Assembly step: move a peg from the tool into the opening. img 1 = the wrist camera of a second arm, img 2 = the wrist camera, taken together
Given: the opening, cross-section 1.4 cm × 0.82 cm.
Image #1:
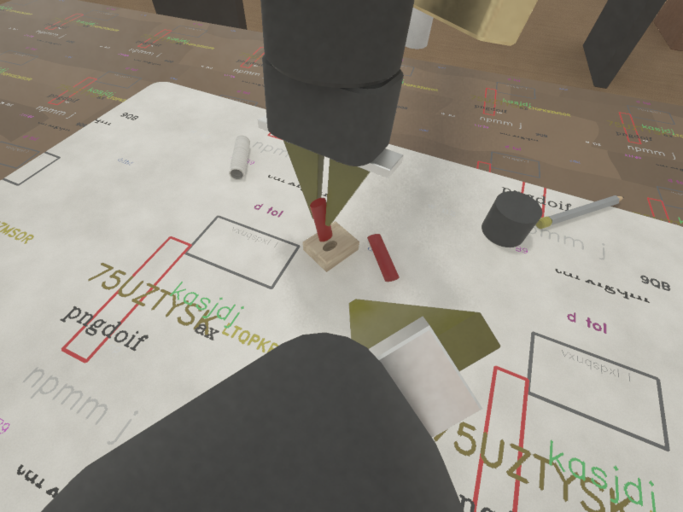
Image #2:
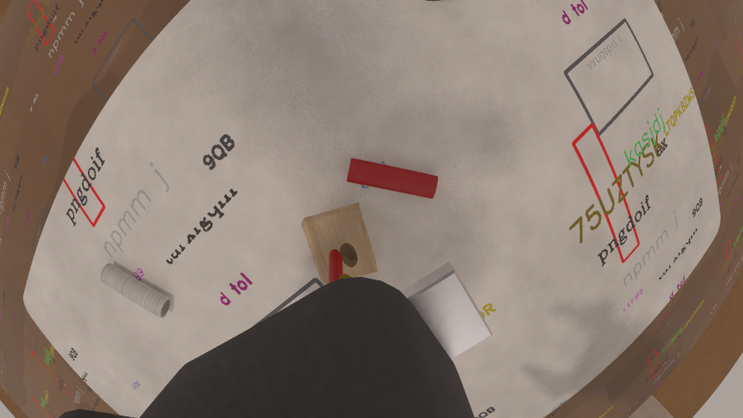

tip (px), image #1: (325, 237)
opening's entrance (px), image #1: (329, 245)
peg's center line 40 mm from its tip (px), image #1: (319, 207)
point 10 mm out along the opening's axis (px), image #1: (330, 238)
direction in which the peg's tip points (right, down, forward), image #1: [0.10, 0.48, 0.87]
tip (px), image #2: (335, 259)
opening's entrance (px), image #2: (348, 255)
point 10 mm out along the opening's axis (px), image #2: (348, 263)
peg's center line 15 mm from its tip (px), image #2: (336, 277)
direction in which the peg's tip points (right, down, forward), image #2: [-0.11, -0.40, 0.91]
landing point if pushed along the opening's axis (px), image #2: (336, 256)
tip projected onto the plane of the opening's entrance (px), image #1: (325, 240)

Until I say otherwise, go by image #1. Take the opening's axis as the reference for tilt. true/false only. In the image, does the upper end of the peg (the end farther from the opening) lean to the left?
true

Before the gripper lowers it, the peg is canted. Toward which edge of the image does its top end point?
Left

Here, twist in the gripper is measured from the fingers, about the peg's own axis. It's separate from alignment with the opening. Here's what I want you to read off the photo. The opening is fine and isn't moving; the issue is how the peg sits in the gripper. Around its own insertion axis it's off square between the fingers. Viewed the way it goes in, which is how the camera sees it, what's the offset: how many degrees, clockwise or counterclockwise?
28 degrees clockwise

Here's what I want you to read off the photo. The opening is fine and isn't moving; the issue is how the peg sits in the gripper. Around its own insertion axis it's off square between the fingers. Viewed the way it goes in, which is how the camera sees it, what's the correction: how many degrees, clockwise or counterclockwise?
28 degrees counterclockwise

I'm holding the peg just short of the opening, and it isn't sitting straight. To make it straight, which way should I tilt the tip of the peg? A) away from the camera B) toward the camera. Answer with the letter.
B

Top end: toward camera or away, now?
toward

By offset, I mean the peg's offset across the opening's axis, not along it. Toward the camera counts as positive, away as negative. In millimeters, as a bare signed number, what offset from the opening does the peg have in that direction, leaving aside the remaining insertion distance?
-5

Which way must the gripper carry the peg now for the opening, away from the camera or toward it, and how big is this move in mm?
Toward the camera, 5 mm.

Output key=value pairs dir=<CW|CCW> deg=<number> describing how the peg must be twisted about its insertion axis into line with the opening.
dir=CCW deg=10

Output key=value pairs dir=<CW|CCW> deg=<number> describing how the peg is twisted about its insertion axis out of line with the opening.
dir=CW deg=10

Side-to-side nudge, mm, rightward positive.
3 mm

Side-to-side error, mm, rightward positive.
-3 mm

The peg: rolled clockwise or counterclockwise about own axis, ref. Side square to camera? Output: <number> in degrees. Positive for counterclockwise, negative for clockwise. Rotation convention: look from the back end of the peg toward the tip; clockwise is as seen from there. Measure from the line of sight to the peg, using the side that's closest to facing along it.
20

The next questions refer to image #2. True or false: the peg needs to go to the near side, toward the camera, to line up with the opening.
True

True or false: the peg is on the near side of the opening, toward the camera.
False

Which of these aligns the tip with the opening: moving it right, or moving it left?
right

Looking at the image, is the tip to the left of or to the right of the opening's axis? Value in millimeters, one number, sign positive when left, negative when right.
6
